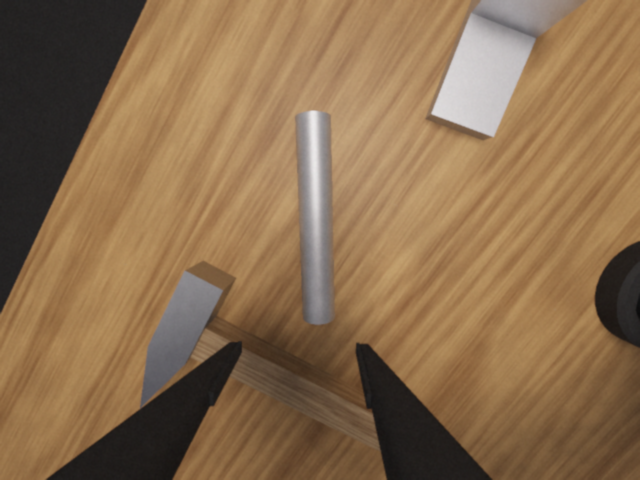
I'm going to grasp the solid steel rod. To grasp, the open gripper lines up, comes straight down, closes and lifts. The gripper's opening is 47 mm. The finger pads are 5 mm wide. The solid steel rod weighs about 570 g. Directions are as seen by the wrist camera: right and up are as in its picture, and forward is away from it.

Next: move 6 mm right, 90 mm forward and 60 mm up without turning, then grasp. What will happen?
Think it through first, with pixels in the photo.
Open fingertips: (284, 219) and (347, 219)
Their height above the table: 11 mm
Way in: clear.
The fingers overlap it by 14 mm from their tips.
Width at the pads: 24 mm
Once gripped, the pads press on it head-on.
Weight: about 570 g
Center of mass: (316, 222), 2 mm horizontally from the middle of where it's gripped
The pads can hold that.
Answer: It's held firmly, and lifts cleanly.

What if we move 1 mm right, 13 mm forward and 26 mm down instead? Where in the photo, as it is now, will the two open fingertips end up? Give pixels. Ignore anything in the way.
(252, 391) and (354, 393)

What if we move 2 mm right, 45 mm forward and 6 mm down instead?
(268, 326) and (349, 327)

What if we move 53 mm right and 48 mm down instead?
(370, 461) and (484, 463)

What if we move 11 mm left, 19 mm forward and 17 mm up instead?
(231, 295) and (328, 296)
